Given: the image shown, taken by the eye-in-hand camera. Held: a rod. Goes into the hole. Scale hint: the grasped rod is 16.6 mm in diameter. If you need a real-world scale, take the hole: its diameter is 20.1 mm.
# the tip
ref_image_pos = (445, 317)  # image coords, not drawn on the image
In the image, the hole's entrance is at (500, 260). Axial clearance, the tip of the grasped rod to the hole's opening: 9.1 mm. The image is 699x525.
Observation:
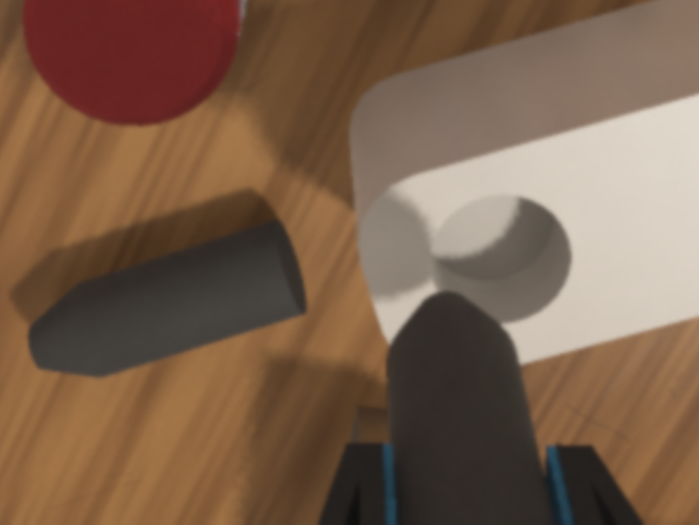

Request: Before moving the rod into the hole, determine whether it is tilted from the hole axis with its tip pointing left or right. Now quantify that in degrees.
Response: Right, 3°
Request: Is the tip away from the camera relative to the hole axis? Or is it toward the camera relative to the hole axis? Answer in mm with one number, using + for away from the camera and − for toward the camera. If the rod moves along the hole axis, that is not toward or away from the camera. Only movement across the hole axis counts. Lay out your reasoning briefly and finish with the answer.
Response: Tip at (445, 317), hole at (500, 260)
Gap along the axis ≈ 9.1 mm
Pushed straight in, it lands at (438, 282)
Its miss has a component of 7.1 px away from the camera
Scale that way ≈ 6.4 px/mm
Offset = 7.1 / 6.4 = 1.1 mm
Final answer: +1.1
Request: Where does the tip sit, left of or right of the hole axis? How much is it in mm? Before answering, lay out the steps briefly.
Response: Tip at (445, 317), hole at (500, 260)
Gap along the axis ≈ 9.1 mm
Pushed straight in, it lands at (438, 282)
Its miss has a component of 65.3 px left
Scale that way ≈ 7.08 px/mm
Offset = 65.3 / 7.08 = 9.2 mm
Final answer: Left, 9.2 mm
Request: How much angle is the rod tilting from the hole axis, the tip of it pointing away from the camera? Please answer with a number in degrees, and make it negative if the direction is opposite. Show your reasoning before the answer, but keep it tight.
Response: If it were straight, the rod would be seen about 31° from end-on
It's seen about 35° from end-on
Its tail end leans 35 - 31 = 4° away from the camera, so its tip points toward the camera
Final answer: -4
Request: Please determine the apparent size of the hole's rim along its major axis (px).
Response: 142 px
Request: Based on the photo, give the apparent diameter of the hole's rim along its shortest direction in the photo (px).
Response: 128 px
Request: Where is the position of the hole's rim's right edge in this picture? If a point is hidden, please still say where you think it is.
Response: (569, 243)
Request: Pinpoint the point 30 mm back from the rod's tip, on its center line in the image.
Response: (467, 478)
